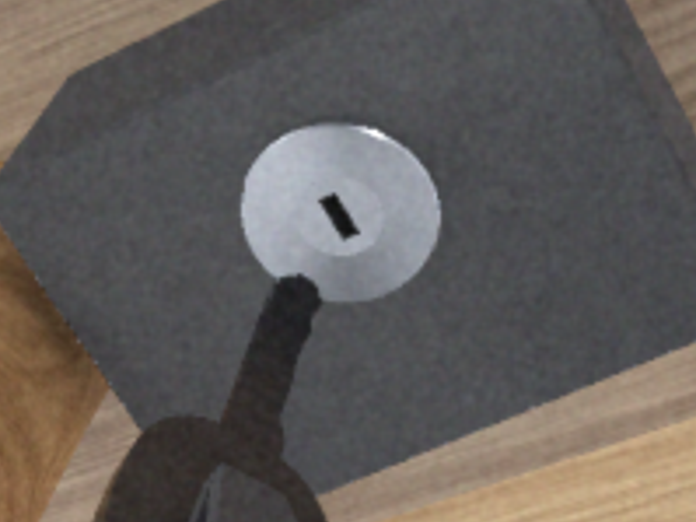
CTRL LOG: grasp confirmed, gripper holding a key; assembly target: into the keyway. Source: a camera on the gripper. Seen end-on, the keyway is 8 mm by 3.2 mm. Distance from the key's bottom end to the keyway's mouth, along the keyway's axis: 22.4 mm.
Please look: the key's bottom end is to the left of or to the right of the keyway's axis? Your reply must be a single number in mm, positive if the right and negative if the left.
-2.8
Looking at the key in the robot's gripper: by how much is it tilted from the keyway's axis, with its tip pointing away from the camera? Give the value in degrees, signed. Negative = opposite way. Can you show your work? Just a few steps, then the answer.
Tip at [303, 285]
30 mm back along its center line: [247, 446]
If it were straight, that would be at [262, 445]
The difference has a component of 4.9 px further from the camera
At about 7.28 px/mm, that's 4.9 / 7.28 = 0.7 mm
Its back end leans asin(0.7 / 30) = 1° that way, so its tip points nearer to the camera
=> -1
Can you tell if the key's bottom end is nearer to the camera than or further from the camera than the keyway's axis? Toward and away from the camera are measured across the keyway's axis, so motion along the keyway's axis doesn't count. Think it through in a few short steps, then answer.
Tip at [303, 285], keyway at [339, 216]
Gap along the axis ≈ 22.4 mm
Pushed straight in, it lands at [325, 196]
Its miss has a component of 16.6 px nearer to the camera
Scale that way ≈ 5.74 px/mm
Offset = 16.6 / 5.74 = 2.9 mm
=> nearer
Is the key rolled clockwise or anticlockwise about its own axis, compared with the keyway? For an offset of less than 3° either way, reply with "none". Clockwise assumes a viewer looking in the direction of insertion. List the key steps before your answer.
Across its tip, its midline runs from [295, 280] to [310, 289]
Matched to the keyway, that would run from [298, 278] to [307, 291]
So it's rolled about 30° anticlockwise
=> anticlockwise
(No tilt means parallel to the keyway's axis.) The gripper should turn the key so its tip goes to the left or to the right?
So the tip goes to the left.
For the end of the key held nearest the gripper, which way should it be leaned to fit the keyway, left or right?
right
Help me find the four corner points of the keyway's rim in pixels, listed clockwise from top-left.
[317, 199], [335, 191], [360, 233], [343, 241]
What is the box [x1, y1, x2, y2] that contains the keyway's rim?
[317, 191, 360, 241]
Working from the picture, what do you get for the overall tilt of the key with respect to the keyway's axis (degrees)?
3
